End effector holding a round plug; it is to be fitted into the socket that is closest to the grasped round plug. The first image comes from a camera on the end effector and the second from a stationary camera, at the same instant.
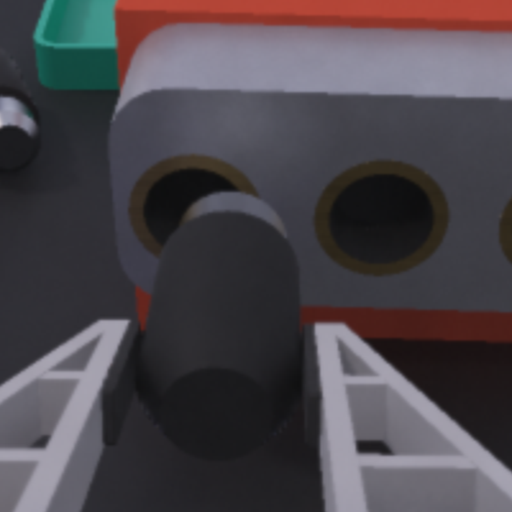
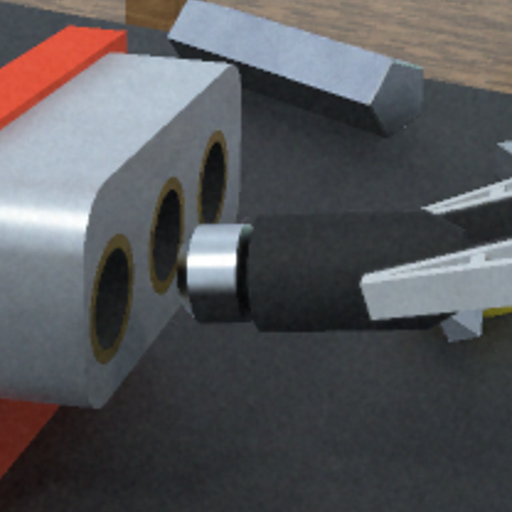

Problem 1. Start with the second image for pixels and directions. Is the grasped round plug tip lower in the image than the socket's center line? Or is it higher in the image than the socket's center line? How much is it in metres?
Higher, 0.006 m
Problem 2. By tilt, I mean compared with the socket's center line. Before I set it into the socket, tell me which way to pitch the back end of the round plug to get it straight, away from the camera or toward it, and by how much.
Away from the camera by 2°
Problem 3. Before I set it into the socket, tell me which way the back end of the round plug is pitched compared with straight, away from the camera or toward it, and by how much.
Toward the camera by 2°
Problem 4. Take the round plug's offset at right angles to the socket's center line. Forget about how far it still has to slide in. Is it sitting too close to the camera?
No
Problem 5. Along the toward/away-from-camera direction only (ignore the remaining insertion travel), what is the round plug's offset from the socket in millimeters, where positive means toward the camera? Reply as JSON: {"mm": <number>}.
{"mm": -5}
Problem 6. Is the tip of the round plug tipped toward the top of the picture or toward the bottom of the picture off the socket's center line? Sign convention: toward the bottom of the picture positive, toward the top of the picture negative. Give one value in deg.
+7
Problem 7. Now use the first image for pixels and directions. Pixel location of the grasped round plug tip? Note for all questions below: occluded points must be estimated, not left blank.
[232, 236]
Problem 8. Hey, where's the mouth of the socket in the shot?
[195, 214]
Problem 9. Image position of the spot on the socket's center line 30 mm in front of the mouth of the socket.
[179, 317]
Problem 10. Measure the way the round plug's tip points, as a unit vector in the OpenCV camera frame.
[0.00, -0.53, 0.85]
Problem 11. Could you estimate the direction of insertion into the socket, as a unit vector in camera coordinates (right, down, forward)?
[0.02, -0.63, 0.78]
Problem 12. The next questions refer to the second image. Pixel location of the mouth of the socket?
[112, 298]
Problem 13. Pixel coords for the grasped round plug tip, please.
[187, 274]
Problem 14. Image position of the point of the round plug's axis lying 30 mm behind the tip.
[349, 271]
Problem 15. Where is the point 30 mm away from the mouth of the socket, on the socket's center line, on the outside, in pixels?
[277, 315]
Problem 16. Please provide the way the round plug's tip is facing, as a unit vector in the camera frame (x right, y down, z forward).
[-1.00, 0.02, 0.07]
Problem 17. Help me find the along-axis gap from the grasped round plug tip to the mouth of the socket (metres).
0.012 m
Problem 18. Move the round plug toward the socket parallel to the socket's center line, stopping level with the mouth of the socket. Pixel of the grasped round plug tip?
[125, 267]
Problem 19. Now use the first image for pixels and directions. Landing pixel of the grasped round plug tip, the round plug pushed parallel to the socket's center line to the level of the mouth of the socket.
[235, 200]
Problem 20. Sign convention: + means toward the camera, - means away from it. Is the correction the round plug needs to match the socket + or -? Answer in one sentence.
The correction is -.
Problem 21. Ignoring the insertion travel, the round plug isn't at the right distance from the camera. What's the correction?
Move it farther from the camera.
